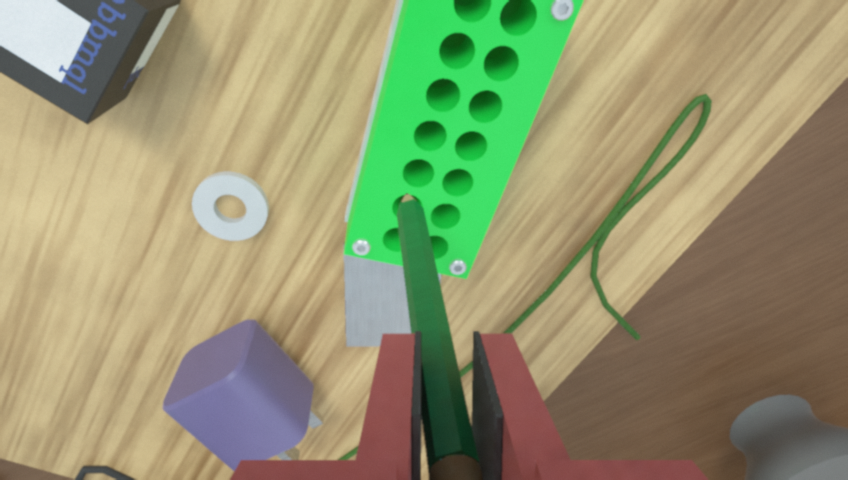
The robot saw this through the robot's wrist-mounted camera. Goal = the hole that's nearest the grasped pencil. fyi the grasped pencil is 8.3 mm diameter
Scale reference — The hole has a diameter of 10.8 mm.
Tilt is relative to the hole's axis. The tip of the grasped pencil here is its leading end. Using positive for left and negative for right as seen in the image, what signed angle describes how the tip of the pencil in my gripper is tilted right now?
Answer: 3°

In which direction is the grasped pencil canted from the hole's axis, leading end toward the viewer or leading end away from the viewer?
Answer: away

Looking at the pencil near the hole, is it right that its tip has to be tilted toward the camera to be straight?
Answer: Yes
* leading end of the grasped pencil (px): [407, 193]
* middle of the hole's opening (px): [418, 173]
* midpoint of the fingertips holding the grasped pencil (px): [446, 384]
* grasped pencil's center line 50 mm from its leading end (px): [422, 284]
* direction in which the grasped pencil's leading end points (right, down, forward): [-0.10, -0.50, 0.86]
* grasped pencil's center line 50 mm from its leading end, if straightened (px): [411, 297]
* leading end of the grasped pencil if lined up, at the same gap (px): [420, 195]
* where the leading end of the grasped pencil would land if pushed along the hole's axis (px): [406, 172]
